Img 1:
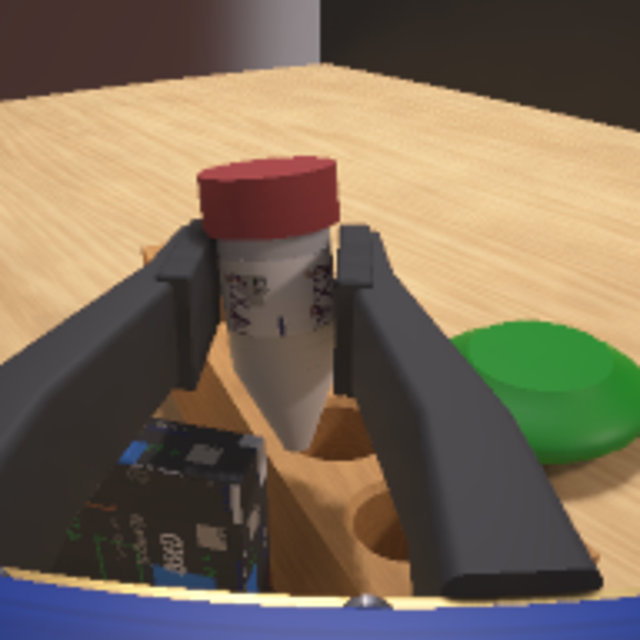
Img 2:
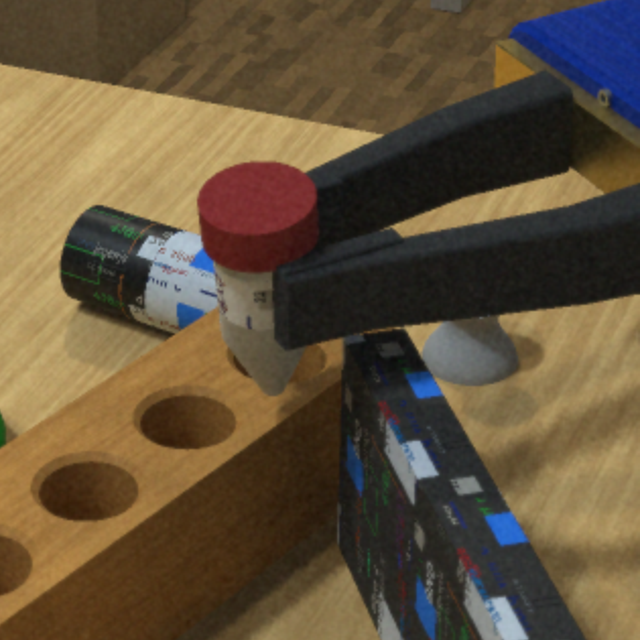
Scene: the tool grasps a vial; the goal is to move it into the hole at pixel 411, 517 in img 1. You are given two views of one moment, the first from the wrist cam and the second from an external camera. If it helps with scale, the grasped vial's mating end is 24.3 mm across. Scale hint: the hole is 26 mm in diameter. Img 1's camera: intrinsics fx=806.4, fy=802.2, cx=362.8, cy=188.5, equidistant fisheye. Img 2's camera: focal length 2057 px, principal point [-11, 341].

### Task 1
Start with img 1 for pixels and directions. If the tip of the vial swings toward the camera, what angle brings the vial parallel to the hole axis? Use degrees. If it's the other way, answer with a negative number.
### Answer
-7.1

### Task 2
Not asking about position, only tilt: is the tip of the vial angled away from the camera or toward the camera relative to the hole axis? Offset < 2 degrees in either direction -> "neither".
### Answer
Toward

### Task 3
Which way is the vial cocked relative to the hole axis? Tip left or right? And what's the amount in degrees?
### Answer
6.2 degrees right

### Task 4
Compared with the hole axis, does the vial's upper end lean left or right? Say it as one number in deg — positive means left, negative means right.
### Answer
6.2

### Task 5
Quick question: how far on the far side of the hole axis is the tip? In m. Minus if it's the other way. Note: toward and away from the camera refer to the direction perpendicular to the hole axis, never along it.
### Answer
0.0143

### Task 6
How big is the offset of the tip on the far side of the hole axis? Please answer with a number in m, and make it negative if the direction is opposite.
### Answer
0.0143
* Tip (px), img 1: [296, 445]
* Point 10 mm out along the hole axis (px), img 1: [414, 482]
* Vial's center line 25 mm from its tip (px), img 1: [285, 346]
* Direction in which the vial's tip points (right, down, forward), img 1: [0.08, 0.98, 0.18]
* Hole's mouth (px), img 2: [280, 353]
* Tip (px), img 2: [273, 388]
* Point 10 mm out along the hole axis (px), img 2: [280, 323]
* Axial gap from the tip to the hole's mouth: 0.0086 m
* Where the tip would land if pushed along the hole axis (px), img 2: [273, 414]
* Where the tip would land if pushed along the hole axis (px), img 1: [297, 475]

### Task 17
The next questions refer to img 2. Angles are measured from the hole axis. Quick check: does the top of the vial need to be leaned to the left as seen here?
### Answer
No.
